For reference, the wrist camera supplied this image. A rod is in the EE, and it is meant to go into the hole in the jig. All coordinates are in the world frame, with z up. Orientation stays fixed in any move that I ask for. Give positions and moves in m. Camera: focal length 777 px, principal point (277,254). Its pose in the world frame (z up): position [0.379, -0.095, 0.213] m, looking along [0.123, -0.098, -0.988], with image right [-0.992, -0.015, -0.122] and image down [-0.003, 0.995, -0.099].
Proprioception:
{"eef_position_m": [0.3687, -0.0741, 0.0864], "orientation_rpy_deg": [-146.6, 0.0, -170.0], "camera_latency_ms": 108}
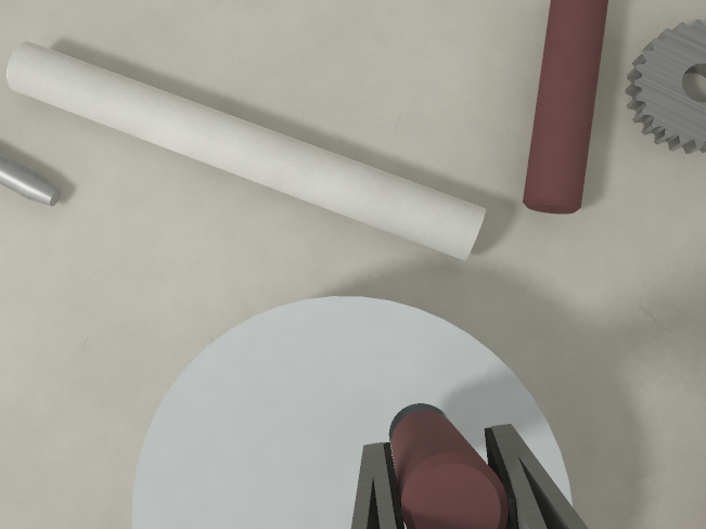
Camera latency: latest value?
108 ms
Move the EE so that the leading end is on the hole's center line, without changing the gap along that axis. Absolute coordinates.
[0.3687, -0.0742, 0.0864]
